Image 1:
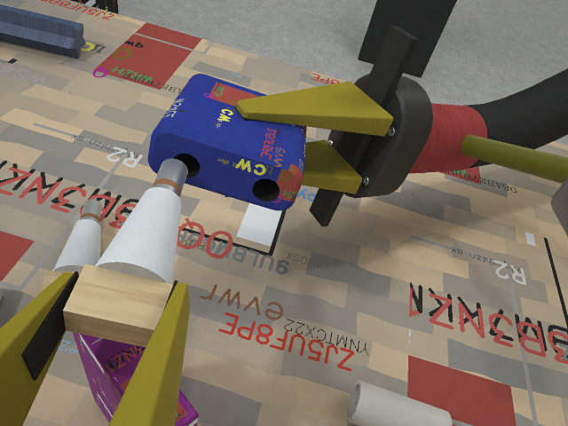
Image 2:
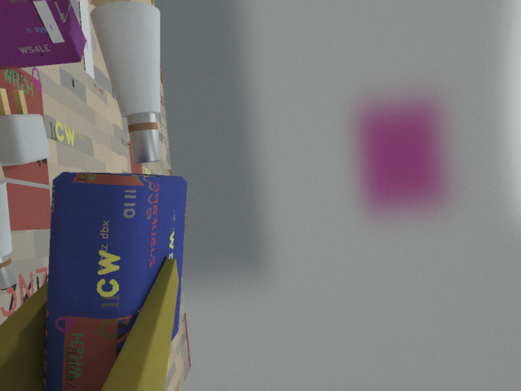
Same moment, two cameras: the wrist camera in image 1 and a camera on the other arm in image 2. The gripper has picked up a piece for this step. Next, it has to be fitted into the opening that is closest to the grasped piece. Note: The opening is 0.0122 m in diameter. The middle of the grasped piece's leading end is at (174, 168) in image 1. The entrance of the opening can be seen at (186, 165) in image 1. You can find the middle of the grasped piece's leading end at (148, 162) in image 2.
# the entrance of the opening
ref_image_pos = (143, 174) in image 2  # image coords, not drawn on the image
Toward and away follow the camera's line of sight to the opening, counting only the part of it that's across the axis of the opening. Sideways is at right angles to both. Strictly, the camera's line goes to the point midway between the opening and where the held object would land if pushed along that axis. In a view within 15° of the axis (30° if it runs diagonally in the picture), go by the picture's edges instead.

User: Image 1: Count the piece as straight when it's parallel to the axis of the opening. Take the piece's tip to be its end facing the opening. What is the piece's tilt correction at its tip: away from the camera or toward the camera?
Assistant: The tip needs 10.5° away from the camera.
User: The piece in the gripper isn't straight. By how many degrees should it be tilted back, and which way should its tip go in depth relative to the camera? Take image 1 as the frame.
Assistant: 10.5°, tip away from the camera
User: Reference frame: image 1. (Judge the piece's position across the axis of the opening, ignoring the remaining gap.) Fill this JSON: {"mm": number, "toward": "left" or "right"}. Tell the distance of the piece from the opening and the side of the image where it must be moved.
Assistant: {"mm": 4, "toward": "right"}
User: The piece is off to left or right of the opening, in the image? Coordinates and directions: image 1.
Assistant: Left
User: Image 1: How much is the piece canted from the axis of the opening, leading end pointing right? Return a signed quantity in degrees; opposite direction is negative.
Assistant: -5.0
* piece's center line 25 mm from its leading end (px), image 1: (158, 212)
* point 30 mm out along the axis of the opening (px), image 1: (166, 206)
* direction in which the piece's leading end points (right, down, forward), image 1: [0.09, -0.73, 0.68]
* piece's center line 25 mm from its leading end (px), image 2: (138, 99)
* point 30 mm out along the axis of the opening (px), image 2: (147, 98)
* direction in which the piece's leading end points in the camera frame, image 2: [0.13, 0.99, 0.07]
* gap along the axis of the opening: 5 mm
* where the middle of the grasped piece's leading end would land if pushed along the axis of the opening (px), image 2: (147, 174)
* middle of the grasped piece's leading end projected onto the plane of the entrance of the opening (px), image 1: (178, 162)
